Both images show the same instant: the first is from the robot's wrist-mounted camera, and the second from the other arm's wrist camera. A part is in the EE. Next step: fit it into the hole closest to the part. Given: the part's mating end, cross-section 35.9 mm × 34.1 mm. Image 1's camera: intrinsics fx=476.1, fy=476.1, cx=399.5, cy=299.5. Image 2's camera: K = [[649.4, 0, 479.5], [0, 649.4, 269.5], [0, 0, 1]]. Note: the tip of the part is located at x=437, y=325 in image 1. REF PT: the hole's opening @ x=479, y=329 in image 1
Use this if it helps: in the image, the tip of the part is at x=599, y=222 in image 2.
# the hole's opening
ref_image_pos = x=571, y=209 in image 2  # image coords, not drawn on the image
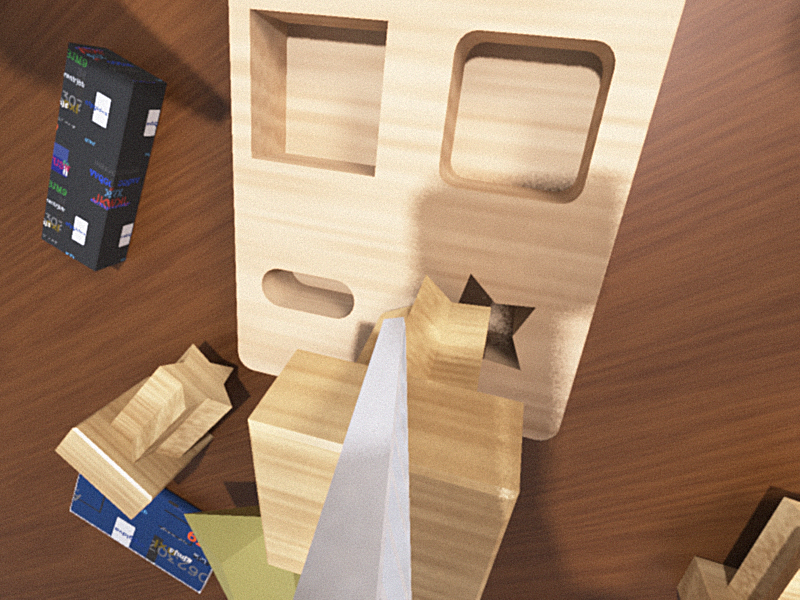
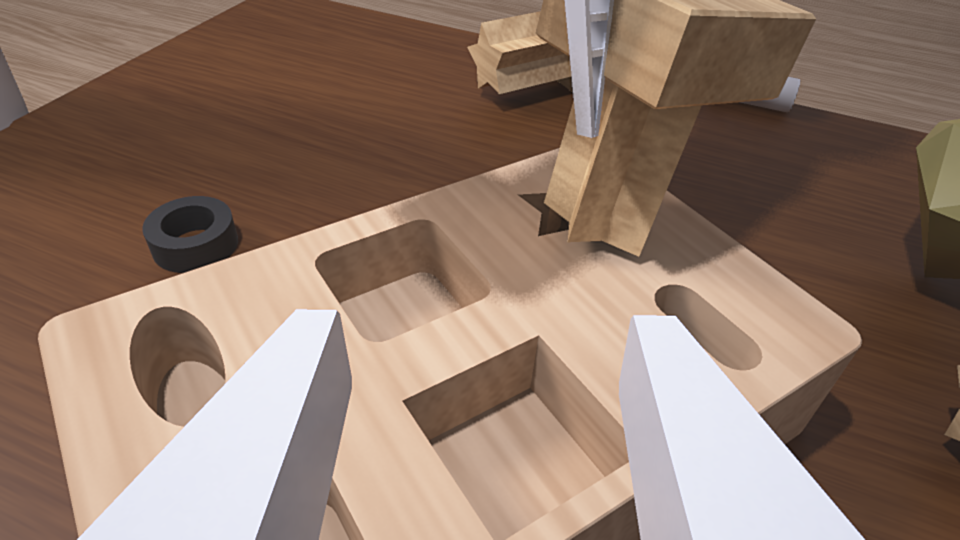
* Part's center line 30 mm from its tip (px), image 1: x=417, y=388
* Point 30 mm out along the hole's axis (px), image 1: x=468, y=375
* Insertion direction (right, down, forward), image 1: [0.25, -0.35, 0.90]
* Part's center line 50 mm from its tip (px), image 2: x=653, y=71
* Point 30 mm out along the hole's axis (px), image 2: x=585, y=130
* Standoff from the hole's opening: 3.3 mm
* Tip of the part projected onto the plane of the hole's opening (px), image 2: x=597, y=230
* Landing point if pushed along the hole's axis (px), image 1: x=439, y=321
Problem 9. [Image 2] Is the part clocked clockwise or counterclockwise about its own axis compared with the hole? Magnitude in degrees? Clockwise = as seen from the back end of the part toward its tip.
Clockwise, 1.3 degrees
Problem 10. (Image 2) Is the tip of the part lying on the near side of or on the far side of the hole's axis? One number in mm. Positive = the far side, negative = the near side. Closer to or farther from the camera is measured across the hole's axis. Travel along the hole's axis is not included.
-9.1
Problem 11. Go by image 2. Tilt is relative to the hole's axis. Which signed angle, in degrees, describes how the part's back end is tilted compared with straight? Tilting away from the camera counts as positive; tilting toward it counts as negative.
+8.5°
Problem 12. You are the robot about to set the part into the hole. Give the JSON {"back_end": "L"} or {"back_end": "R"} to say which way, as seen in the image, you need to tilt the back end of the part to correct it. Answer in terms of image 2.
{"back_end": "L"}
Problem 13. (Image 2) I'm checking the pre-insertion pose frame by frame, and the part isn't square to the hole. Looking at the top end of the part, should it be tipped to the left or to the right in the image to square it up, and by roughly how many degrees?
To the left, about 6.6°
